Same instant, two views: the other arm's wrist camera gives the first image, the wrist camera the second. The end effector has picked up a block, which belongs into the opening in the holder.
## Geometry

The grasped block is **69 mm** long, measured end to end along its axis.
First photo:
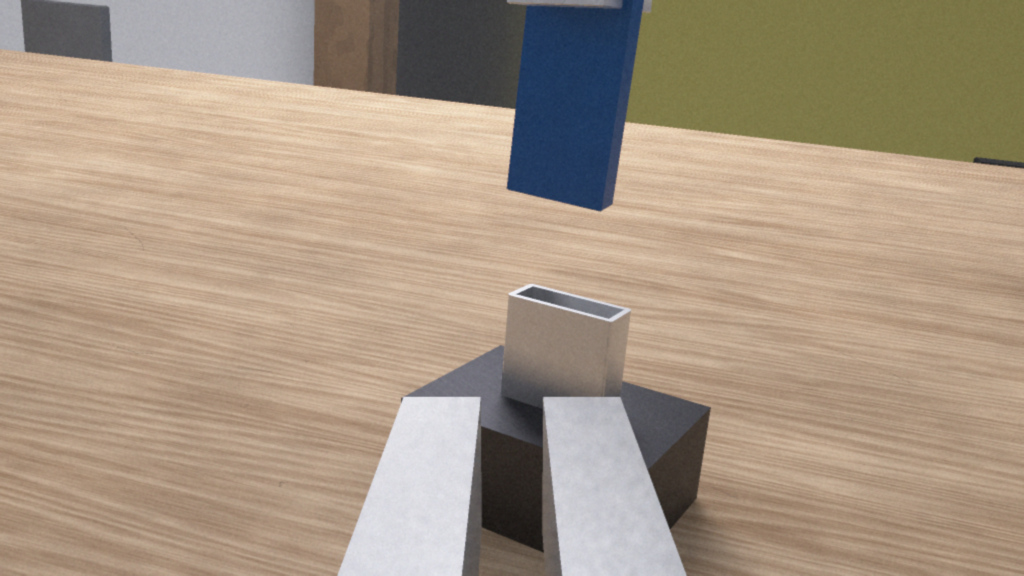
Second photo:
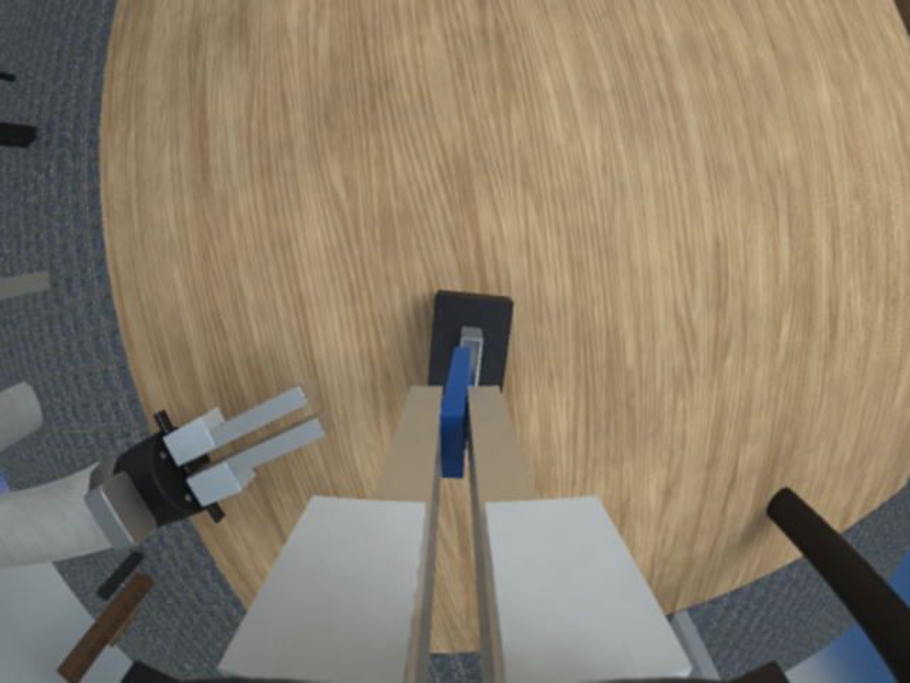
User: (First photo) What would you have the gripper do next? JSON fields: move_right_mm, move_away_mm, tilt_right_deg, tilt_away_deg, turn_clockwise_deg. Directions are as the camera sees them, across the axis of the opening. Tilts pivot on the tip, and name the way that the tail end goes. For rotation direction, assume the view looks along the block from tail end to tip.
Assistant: {"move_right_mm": 5.0, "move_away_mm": 1.6, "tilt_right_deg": -2, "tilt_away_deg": 3, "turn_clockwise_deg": 5}
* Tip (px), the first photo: [559, 197]
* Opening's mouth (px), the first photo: [569, 301]
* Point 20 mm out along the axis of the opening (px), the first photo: [577, 224]
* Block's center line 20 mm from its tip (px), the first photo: [569, 115]
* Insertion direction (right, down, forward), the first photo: [-0.08, 0.95, 0.31]
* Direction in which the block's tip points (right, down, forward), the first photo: [-0.11, 0.93, 0.36]
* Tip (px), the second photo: [462, 371]
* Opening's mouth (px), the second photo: [469, 363]
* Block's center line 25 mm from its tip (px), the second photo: [459, 392]
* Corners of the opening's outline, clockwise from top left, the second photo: [463, 339], [480, 341], [474, 386], [458, 384]
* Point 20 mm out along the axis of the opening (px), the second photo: [469, 375]
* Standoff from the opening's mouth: 26.5 mm
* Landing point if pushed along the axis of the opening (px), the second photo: [463, 356]
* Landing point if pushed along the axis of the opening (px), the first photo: [549, 301]
